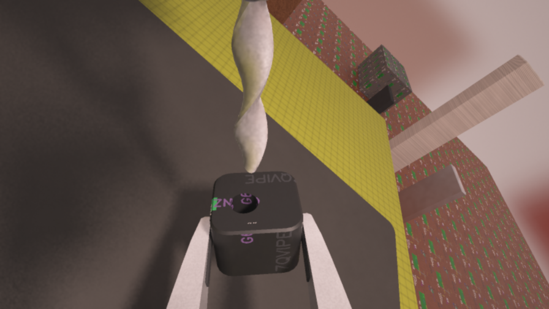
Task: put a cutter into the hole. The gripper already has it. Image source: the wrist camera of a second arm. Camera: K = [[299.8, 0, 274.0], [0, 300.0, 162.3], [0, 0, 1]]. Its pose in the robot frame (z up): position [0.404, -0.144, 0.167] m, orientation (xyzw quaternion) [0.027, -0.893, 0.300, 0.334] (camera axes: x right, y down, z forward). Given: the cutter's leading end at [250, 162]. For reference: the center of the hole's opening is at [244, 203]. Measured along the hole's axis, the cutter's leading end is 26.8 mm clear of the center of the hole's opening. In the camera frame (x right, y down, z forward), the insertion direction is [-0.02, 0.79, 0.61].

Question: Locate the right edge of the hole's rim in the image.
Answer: [258, 202]
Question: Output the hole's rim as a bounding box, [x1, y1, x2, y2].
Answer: [230, 193, 258, 213]
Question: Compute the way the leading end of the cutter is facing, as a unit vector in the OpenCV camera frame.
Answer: [-0.07, 0.73, 0.68]
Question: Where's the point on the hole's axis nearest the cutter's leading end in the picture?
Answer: [240, 149]
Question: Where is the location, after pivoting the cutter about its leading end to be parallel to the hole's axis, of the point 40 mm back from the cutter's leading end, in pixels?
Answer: [244, 38]
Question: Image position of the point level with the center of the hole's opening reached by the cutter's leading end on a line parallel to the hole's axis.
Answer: [252, 216]
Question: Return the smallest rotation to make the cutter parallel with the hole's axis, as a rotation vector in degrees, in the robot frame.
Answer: [5, 2, -3]
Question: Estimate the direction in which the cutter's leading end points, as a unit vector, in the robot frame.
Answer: [-0.52, 0.21, -0.83]
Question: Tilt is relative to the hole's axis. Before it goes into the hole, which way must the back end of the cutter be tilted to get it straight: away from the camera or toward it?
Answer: The back end must be tilted 5° away from the camera.
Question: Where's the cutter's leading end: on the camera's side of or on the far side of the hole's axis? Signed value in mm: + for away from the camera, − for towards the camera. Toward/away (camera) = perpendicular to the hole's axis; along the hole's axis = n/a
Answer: -7.6
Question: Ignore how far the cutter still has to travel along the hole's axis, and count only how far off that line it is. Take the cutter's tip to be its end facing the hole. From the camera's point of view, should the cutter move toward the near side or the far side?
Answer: Toward the far side.
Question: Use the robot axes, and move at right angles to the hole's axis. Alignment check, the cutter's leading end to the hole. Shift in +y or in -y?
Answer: -y
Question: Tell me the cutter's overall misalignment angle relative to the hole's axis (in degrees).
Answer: 6°
